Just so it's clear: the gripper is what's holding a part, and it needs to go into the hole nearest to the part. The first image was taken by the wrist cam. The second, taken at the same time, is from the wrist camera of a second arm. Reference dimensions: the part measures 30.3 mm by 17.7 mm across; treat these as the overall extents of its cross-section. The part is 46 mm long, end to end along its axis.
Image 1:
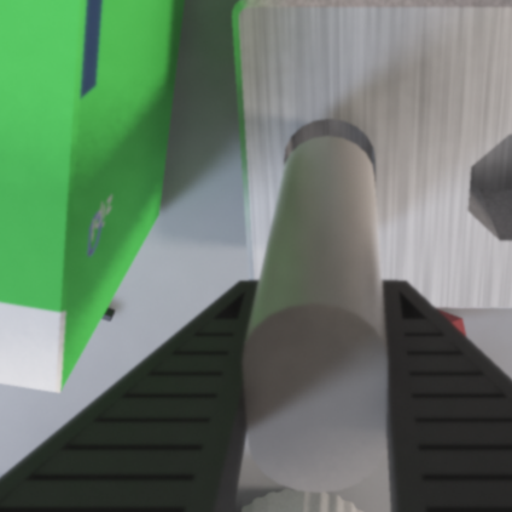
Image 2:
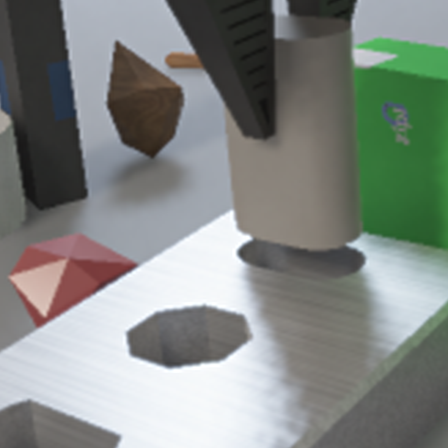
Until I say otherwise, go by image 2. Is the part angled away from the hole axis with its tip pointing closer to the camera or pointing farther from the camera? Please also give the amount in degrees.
0 deg
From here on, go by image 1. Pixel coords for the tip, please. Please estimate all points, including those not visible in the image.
[328, 206]
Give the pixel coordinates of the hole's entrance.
[330, 189]
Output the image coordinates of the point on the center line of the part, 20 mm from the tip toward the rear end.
[324, 270]
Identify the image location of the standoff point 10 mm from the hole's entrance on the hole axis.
[328, 215]
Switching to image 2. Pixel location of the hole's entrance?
[299, 255]
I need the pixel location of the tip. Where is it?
[297, 227]
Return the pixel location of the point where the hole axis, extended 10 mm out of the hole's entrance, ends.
[297, 214]
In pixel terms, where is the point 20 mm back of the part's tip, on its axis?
[291, 144]
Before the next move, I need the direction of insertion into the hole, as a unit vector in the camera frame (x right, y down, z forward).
[0.10, 0.93, 0.35]
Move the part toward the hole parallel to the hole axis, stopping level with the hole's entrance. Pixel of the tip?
[299, 255]
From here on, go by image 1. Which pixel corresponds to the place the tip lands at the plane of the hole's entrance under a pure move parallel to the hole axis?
[330, 189]
